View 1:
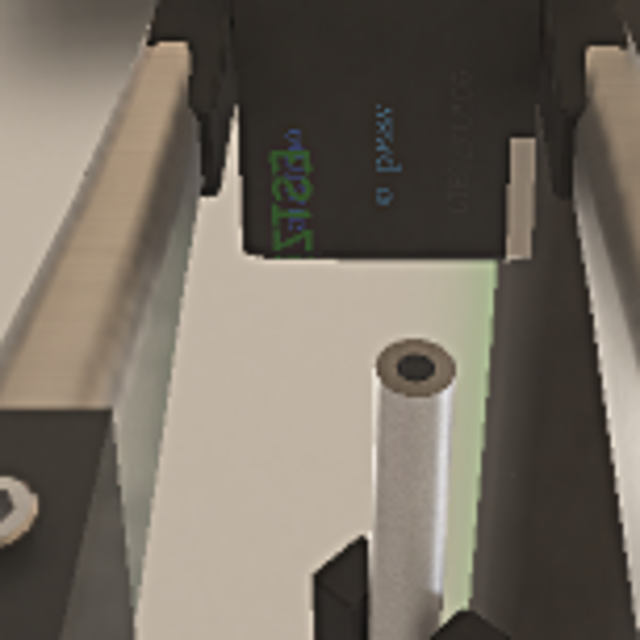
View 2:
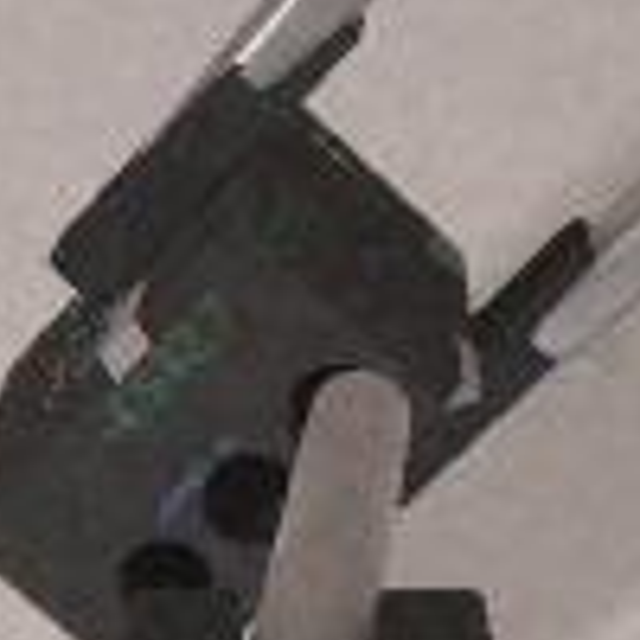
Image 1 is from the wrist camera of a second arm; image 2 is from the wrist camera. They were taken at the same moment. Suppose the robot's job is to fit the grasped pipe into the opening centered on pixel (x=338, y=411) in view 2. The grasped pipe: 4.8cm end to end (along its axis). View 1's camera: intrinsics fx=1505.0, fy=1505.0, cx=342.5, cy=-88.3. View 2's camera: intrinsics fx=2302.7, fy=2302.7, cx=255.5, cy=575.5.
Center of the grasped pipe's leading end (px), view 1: (415, 367)
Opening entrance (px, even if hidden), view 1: (433, 222)
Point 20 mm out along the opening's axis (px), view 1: (430, 379)
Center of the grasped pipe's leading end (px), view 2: (360, 418)
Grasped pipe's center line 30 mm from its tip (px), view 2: (325, 582)
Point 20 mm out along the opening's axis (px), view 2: (334, 495)
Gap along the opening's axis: 14.5 mm
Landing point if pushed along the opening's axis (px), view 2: (361, 361)
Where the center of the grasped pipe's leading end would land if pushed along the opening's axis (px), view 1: (417, 250)
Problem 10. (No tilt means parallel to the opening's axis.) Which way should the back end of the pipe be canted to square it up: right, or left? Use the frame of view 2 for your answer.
It should be canted right.
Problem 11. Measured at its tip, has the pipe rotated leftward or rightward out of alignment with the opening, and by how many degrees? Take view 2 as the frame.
Rightward, 4.2°
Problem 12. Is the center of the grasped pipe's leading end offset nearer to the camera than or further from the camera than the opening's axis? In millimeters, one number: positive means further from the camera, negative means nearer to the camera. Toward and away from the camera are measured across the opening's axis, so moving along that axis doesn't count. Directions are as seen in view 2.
-4.8
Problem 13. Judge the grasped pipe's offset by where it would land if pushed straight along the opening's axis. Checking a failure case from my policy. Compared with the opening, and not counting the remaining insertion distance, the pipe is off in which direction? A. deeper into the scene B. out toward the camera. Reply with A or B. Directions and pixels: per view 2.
B
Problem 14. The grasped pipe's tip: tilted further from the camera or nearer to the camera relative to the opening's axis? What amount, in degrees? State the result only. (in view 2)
Nearer, 3.1°
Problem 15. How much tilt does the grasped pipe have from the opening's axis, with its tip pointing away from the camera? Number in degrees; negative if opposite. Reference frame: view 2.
-3.1
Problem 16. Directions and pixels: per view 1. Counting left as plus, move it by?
-1.6 mm
